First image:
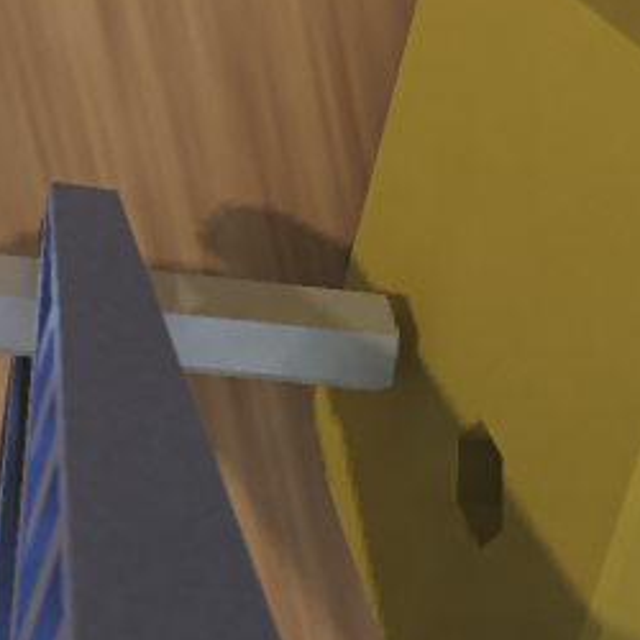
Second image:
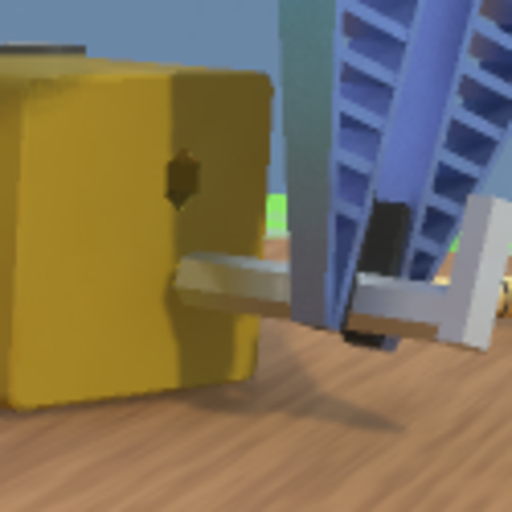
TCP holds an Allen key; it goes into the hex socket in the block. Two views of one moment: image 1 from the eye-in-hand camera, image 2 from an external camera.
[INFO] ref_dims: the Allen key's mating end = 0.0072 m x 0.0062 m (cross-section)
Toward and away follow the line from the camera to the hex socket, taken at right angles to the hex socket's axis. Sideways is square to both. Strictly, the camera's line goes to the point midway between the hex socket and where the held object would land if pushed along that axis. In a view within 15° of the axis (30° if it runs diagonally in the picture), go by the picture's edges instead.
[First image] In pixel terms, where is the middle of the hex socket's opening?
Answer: (476, 481)

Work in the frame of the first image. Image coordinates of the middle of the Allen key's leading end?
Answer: (385, 343)

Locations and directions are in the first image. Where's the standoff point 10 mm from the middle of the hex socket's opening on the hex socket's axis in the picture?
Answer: (330, 463)

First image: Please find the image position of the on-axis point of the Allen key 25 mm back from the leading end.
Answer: (60, 310)

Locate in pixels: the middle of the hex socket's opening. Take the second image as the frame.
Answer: (182, 179)

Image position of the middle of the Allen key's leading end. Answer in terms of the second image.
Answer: (188, 277)

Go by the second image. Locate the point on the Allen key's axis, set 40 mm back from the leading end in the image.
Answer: (458, 316)

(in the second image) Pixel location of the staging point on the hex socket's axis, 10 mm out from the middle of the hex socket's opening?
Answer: (245, 186)

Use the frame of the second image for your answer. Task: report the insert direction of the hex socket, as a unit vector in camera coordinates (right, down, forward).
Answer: [-0.73, -0.12, 0.67]

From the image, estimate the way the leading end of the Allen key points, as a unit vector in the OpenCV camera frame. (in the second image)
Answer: [-0.76, -0.13, 0.64]

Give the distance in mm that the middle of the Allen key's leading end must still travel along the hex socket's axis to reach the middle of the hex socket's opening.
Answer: 2 mm

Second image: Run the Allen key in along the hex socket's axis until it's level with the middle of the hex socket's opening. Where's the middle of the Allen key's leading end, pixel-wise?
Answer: (174, 275)

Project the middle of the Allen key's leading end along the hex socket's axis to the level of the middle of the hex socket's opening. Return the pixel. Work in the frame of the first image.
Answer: (413, 346)

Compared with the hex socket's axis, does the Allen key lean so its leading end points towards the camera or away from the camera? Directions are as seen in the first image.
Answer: towards

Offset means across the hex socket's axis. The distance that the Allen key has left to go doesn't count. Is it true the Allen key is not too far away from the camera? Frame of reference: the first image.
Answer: No

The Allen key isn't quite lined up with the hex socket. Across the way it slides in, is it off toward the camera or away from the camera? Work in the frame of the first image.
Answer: away

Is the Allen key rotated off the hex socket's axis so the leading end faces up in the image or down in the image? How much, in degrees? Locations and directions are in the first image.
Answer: up, 1°

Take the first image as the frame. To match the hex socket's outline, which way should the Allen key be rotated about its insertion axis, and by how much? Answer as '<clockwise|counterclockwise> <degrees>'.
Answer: counterclockwise 16

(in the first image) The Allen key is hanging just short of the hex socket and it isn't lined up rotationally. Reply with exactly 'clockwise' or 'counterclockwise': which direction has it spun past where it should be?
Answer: clockwise

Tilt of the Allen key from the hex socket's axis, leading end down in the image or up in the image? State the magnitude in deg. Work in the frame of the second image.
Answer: 0°
